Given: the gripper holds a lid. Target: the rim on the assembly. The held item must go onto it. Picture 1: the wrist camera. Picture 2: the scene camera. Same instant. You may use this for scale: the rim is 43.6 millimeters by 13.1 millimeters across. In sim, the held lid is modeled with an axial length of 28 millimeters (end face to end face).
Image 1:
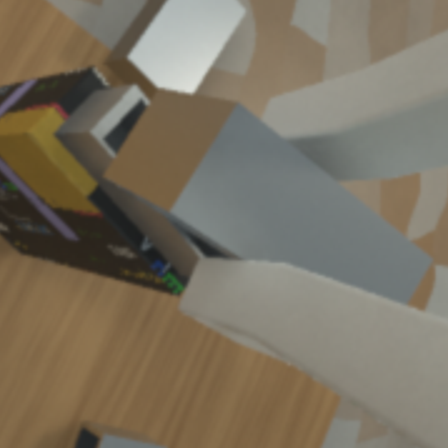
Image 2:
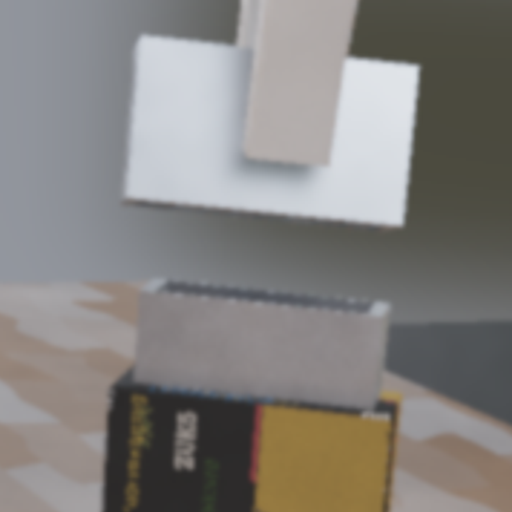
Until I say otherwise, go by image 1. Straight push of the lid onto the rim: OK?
Not yet. Tilt the lid's back end 10° up in the image and 7° farther from the camera, pivoting on its leading end. Roll it 15° clockwise, as seen from its back end. Move the lid 1.6 mm up in the image and 1.7 mm closer to the camera. Then guide it straight on.
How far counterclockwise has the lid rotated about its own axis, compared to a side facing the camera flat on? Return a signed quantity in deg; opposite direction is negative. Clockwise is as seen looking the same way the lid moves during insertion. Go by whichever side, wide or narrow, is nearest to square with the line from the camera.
-10
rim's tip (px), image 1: (182, 190)
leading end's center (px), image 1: (231, 201)
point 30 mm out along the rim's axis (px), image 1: (280, 195)
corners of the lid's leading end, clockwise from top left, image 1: (158, 87), (337, 222), (292, 297), (102, 176)
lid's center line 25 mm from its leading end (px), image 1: (308, 234)
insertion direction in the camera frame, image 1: [-0.62, -0.06, 0.78]
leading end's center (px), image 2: (259, 215)
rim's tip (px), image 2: (265, 296)
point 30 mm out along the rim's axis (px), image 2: (279, 127)
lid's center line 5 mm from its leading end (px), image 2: (261, 187)
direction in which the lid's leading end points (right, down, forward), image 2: [-0.09, 0.99, 0.10]
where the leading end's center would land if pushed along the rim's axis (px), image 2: (252, 295)
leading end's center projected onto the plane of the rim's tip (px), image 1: (188, 198)
